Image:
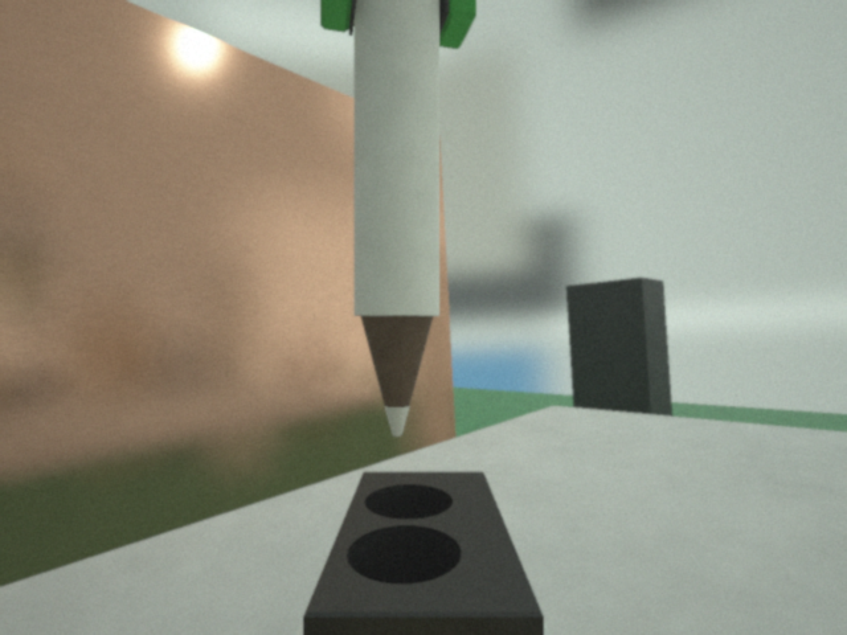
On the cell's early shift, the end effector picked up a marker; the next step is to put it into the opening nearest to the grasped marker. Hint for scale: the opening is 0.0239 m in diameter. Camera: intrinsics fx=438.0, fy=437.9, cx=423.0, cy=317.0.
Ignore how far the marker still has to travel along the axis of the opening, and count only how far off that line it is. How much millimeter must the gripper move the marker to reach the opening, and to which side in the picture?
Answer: 1.5 mm to the right
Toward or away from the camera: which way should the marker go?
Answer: Away from the camera
